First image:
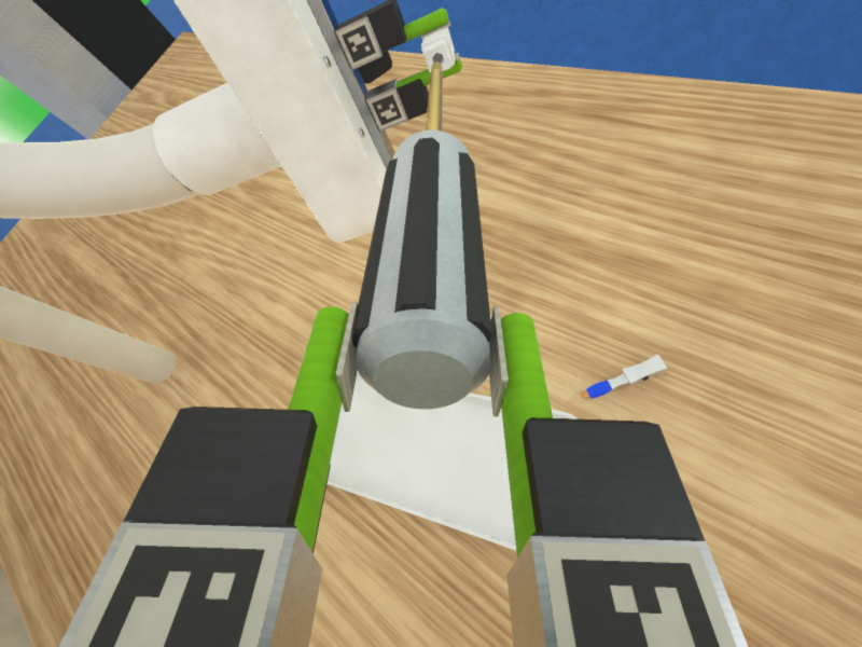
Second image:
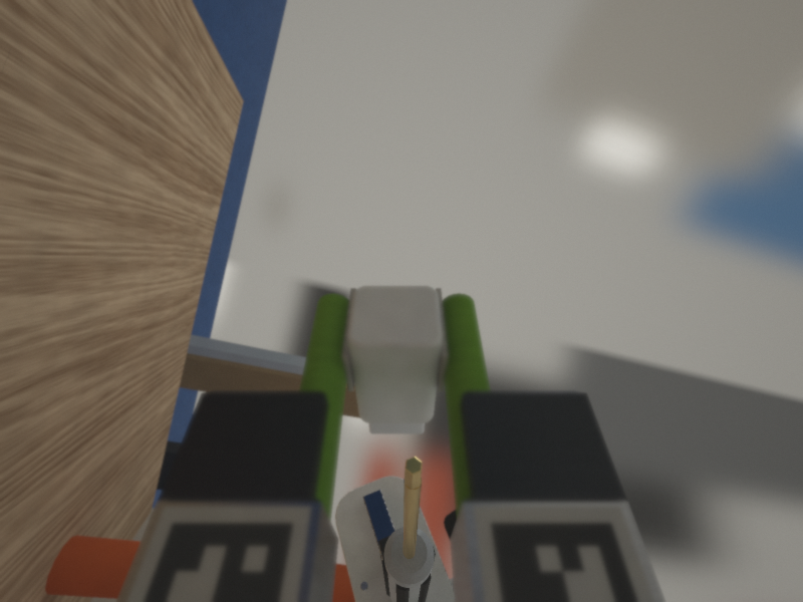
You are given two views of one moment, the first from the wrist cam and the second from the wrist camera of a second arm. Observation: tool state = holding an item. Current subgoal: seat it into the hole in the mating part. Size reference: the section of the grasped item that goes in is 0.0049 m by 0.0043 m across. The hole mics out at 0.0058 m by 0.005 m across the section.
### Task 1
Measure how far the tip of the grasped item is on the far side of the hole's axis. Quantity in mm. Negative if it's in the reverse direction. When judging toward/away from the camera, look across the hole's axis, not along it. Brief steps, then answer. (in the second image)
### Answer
The second image: tip at [413, 465], hole at [396, 412]
The first image: tip at [436, 68], hole at [438, 59]
Let g be the gap along the axis, d the offset away from the second image's camera, and s the offset to the right in the second image
s ≈ 4.0 mm
In the second image it looks 13.2 mm out along the axis: 0.5 g - 0.87 d + 0.04 s = 13.2
In the first image it looks -0.4 mm across the axis (right is positive): 0.91 d - 0.41 s = -0.4
Solving: g = 28.5 mm, d = 1.4 mm
=> 1.4
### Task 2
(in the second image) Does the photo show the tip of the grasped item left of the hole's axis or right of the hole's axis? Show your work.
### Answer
Tip at [413, 465], hole at [396, 412]
Gap along the axis ≈ 28.7 mm
Pushed straight in, it lands at [416, 406]
Its miss has a component of 19.6 px right
Scale that way ≈ 4.86 px/mm
Offset = 19.6 / 4.86 = 4.0 mm
=> right
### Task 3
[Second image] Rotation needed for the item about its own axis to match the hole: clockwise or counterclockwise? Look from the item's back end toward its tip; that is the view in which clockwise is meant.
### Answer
counterclockwise
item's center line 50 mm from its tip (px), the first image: [434, 115]
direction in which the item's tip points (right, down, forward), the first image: [0.02, -0.73, 0.69]
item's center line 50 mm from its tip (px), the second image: [410, 525]
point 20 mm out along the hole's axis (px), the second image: [397, 455]
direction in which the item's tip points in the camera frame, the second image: [0.00, -0.72, -0.70]
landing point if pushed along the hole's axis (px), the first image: [437, 48]
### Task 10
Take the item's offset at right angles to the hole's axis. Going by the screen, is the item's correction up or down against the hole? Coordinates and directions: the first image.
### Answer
The correction is down on the screen.
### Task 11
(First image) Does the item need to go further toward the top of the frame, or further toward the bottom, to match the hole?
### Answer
Further toward the bottom
